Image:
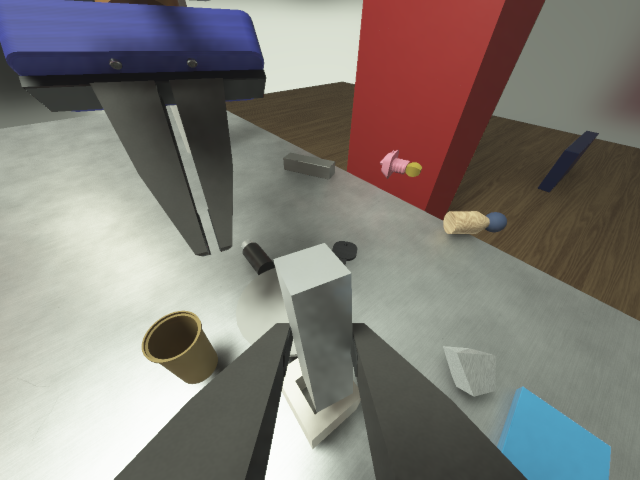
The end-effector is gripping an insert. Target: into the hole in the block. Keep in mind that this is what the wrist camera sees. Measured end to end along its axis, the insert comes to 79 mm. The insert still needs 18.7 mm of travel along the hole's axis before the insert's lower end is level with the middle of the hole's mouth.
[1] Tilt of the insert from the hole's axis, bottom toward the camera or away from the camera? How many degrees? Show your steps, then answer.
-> Bottom at [326, 383]
50 mm back along its center line: [318, 321]
If it were straight, that would be at [331, 340]
The difference has a component of 18.5 px away from the camera
At about 2.44 px/mm, that's 18.5 / 2.44 = 7.6 mm
Its tail end leans asin(7.6 / 50) = 9° that way, so its bottom points toward the camera
Final answer: Toward, 9°

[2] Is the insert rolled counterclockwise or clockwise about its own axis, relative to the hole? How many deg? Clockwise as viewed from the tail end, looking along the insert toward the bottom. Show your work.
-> Across its bottom, its midline runs from [309, 392] to [343, 375]
Matched to the hole, that would run from [310, 396] to [341, 372]
So it's rolled about 11° clockwise
Final answer: Clockwise, 11°

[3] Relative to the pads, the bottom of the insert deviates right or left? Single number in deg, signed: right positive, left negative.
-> +5

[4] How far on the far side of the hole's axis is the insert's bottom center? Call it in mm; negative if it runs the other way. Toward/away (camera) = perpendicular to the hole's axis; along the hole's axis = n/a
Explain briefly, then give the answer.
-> Bottom at [326, 383], hole at [319, 385]
Gap along the axis ≈ 18.7 mm
Pushed straight in, it lands at [325, 394]
Its miss has a component of 8.4 px toward the camera
Scale that way ≈ 1.93 px/mm
Offset = 8.4 / 1.93 = 4.4 mm
Final answer: -4.4

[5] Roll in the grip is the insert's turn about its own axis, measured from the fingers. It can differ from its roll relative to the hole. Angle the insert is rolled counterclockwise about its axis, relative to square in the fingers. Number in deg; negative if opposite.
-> +24

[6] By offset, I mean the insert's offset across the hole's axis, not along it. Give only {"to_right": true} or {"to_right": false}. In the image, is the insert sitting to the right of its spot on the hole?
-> {"to_right": true}

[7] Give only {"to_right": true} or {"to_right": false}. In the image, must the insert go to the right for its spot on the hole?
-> {"to_right": false}

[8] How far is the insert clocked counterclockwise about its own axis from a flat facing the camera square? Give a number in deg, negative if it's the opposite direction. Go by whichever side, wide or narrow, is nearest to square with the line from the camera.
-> +17

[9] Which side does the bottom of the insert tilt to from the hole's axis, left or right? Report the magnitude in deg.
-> Right, 6°

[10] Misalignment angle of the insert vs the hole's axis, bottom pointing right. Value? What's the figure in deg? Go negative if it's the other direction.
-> +6
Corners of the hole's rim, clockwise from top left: [294, 380], [323, 359], [344, 390], [314, 414]
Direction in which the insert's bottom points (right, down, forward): [0.09, 0.82, 0.57]
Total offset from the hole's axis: 5.9 mm
